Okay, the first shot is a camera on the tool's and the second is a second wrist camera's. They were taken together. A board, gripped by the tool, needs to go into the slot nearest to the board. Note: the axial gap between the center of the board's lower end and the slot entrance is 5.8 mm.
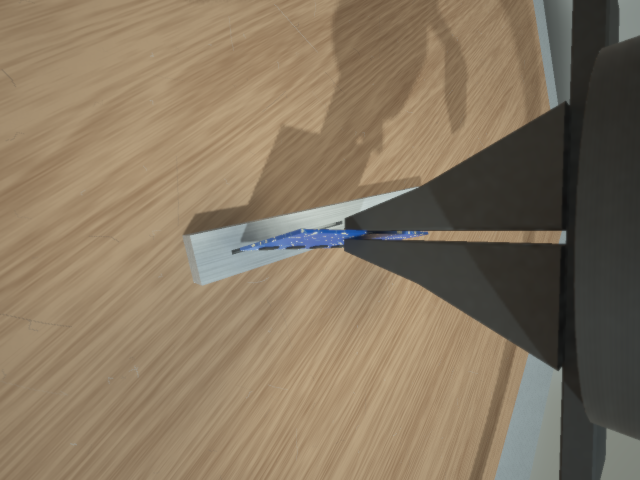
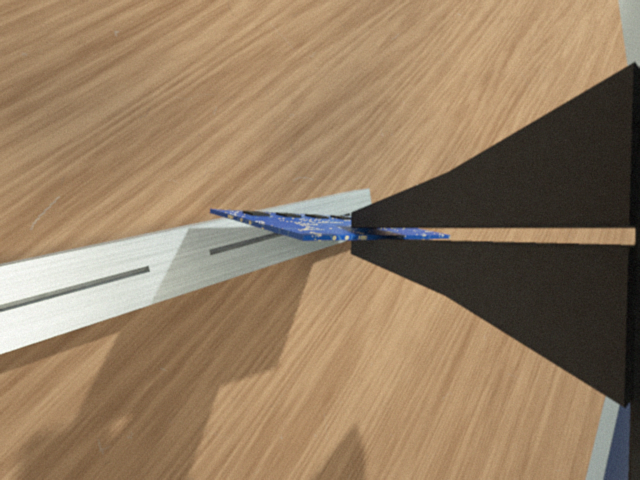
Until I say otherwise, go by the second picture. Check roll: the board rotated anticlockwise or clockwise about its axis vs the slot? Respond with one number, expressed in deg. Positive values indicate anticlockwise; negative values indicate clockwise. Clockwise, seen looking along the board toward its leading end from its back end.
-13

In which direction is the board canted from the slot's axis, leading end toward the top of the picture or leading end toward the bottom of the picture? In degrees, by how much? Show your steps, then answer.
Leading end at (293, 214)
50 mm back along its center line: (389, 236)
If it were straight, that would be at (387, 210)
The difference has a component of 26.5 px toward the bottom of the picture
At about 3.16 px/mm, that's 26.5 / 3.16 = 8.4 mm
Its back end leans asin(8.4 / 50) = 10° that way, so its leading end points toward the top of the picture
Final answer: Up, 10°

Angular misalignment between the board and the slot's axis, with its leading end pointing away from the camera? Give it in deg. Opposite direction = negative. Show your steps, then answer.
If it were straight, the board would be seen about 36° from end-on
It's seen about 39° from end-on
Its back end leans 39 - 36 = 3° further from the camera, so its leading end points nearer to the camera
Final answer: -3

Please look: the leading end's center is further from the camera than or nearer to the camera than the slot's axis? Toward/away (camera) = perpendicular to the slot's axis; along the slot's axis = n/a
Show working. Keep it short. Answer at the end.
The second picture: leading end at (293, 214), slot at (290, 231)
The first picture: leading end at (305, 247), slot at (295, 235)
Let g be the gap along the axis, d the offset away from the second picture's camera, and s the offset downward in the second picture
s ≈ -6.8 mm
In the second picture it looks 1.1 mm out along the axis: 0.58 g + 0.81 d + 0.03 s = 1.1
In the first picture it looks 5.7 mm out along the axis: 0.58 g - 0.81 d - 0.04 s = 5.7
Solving: g = 5.8 mm, d = -2.5 mm
Final answer: Nearer

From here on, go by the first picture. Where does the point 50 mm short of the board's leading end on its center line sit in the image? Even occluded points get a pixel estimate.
(374, 232)

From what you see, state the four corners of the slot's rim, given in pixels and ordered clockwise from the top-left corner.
(233, 249), (341, 220), (341, 224), (234, 254)

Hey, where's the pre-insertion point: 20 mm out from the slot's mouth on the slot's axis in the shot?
(318, 235)

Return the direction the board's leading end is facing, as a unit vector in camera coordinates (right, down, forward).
[-0.61, 0.14, 0.78]

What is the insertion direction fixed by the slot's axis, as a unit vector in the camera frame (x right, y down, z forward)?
[-0.65, -0.02, 0.76]

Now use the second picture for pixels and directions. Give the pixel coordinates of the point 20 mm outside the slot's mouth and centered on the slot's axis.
(320, 231)

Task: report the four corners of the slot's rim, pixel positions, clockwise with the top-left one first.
(211, 249), (348, 213), (349, 217), (212, 254)

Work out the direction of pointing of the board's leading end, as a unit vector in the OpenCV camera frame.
[-0.67, -0.19, 0.72]

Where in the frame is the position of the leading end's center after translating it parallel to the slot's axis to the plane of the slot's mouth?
(285, 215)

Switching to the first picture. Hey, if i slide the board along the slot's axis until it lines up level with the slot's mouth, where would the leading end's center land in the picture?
(299, 247)

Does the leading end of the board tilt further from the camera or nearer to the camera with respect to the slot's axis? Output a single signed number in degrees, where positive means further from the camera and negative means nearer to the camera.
3

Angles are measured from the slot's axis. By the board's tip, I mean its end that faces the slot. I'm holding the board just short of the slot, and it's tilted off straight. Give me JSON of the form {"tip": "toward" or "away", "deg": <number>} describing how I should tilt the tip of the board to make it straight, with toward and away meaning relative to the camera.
{"tip": "toward", "deg": 3}
